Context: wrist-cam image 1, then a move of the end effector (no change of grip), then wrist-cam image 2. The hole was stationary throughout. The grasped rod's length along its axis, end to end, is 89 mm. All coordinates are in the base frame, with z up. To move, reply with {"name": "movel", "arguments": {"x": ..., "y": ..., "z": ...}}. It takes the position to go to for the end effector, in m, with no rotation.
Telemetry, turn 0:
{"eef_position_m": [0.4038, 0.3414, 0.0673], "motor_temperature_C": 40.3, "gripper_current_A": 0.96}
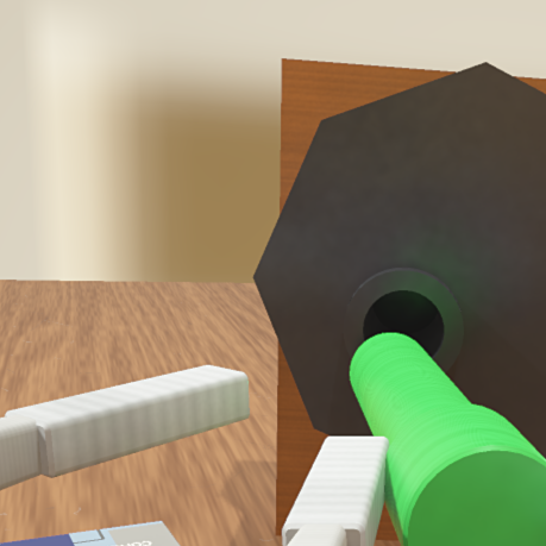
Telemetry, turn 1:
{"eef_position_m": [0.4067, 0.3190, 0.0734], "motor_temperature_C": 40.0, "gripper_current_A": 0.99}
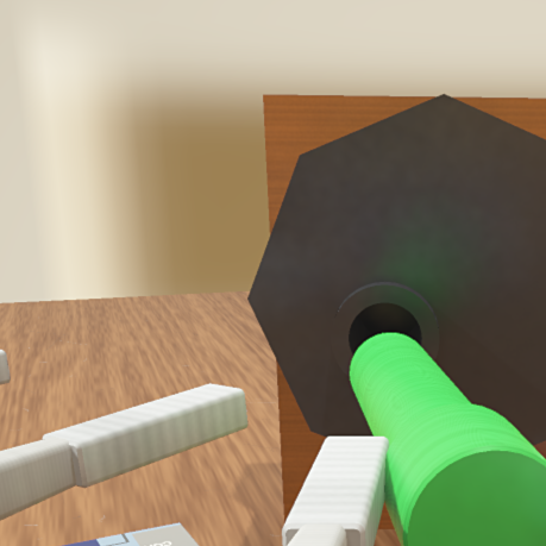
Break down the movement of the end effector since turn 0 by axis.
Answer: [0.0029, -0.0224, 0.0061]
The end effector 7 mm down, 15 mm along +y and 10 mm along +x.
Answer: {"name": "movel", "arguments": {"x": 0.4167, "y": 0.3340, "z": 0.0664}}
